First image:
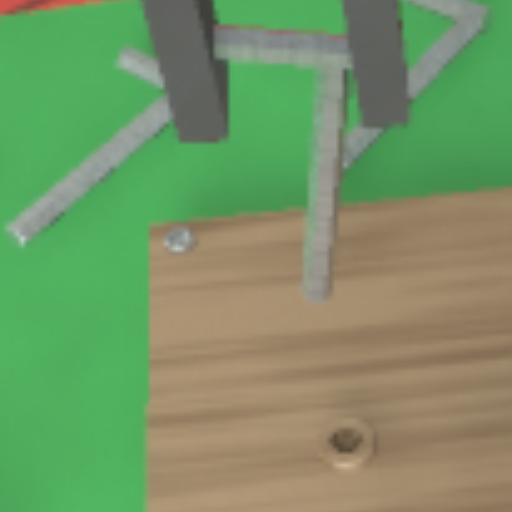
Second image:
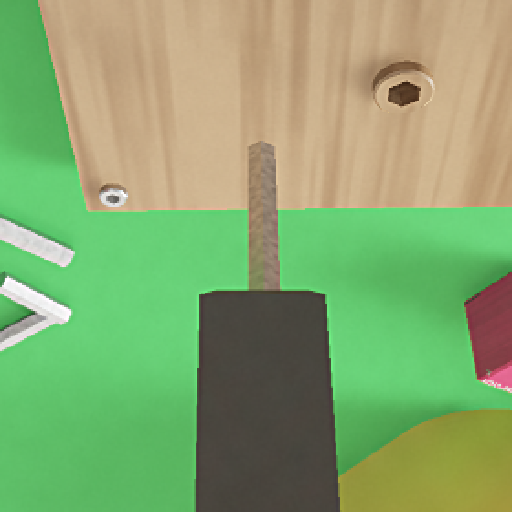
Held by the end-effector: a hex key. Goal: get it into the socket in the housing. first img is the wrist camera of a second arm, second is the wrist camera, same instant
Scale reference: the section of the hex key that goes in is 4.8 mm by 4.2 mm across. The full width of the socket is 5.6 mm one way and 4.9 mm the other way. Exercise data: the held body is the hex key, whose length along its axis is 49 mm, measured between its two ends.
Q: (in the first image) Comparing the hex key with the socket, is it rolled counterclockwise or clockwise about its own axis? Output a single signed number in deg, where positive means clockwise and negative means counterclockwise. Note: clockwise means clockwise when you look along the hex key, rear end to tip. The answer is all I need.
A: 1

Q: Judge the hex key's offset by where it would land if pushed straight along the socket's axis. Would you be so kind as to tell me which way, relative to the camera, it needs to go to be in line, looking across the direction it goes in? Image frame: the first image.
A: Toward the camera

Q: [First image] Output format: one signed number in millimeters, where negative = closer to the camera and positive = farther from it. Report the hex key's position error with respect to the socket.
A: 22.6

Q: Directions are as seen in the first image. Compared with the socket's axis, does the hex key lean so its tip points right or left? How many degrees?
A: 11° left
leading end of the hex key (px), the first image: (316, 294)
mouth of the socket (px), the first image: (346, 440)
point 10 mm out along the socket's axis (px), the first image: (337, 398)
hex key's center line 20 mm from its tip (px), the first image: (323, 198)
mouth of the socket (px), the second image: (404, 94)
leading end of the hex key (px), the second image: (261, 151)
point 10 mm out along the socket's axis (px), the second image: (410, 142)
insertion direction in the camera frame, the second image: [0.00, -0.82, 0.58]
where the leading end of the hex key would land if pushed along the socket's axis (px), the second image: (260, 106)
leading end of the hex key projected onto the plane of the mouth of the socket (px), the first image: (325, 335)

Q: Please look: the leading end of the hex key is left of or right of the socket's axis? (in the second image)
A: left

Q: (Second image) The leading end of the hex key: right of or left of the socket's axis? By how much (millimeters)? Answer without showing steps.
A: 22.6 mm left
